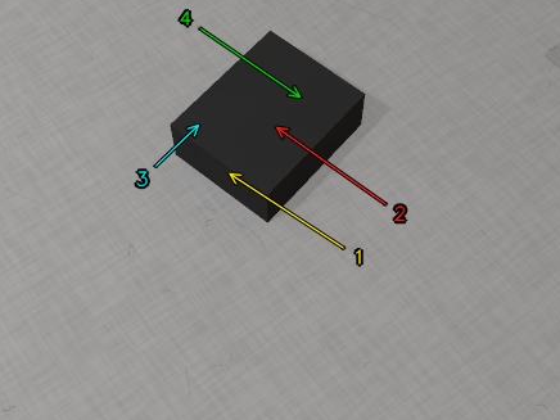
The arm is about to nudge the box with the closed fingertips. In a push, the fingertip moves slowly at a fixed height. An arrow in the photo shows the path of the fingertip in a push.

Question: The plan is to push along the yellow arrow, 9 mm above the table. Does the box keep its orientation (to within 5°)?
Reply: No.
